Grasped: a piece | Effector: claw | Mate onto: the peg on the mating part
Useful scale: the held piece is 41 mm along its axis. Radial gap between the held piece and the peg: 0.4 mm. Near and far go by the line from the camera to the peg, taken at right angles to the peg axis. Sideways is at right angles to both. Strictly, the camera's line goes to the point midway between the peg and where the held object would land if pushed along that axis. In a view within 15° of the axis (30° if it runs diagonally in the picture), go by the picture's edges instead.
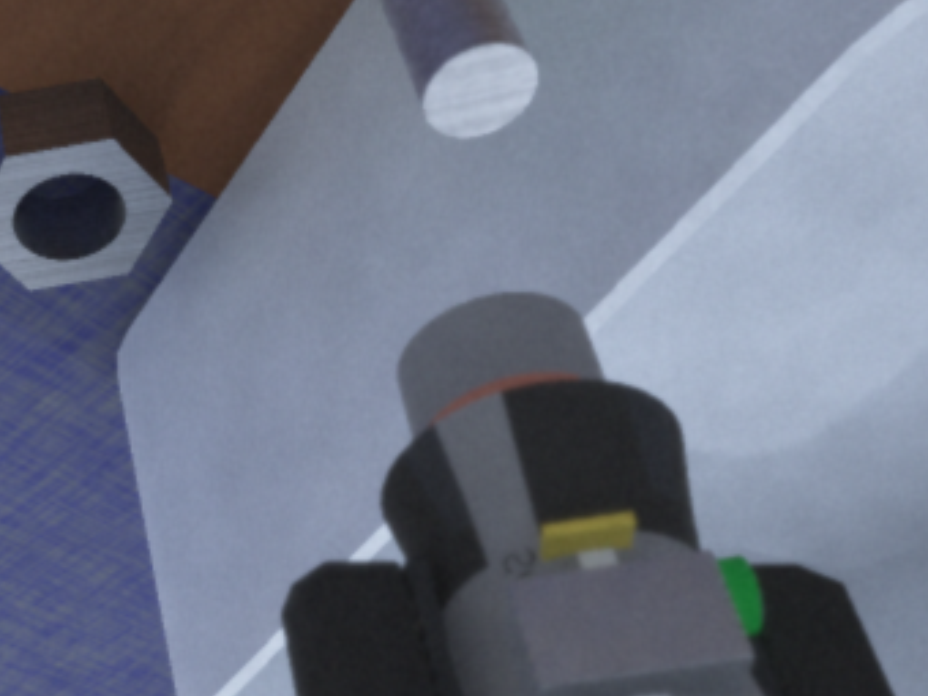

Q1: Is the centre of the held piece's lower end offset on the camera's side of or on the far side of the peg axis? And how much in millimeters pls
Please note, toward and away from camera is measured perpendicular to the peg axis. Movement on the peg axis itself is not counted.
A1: 1.4 mm to the far side
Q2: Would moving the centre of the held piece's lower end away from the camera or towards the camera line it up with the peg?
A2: Towards
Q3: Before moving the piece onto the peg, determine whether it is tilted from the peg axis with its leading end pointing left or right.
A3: Right
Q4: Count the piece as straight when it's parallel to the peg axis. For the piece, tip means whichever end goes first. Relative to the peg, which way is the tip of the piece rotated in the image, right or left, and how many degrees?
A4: Right, 2 degrees
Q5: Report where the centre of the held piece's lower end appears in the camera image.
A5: (490, 356)
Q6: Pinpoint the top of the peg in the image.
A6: (480, 92)
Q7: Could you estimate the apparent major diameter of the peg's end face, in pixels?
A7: 122
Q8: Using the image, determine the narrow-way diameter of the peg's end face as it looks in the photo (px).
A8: 83
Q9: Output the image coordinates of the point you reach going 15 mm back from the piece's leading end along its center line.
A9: (540, 513)
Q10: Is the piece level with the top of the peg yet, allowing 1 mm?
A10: No
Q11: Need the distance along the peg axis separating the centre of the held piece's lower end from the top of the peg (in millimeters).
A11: 25.4
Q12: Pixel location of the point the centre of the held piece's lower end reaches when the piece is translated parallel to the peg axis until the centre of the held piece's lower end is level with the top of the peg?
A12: (407, 138)
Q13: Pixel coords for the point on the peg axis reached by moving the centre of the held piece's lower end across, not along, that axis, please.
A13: (575, 309)
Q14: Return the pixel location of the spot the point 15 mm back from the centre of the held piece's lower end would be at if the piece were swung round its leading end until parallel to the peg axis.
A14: (550, 512)
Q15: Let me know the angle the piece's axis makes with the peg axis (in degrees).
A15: 3
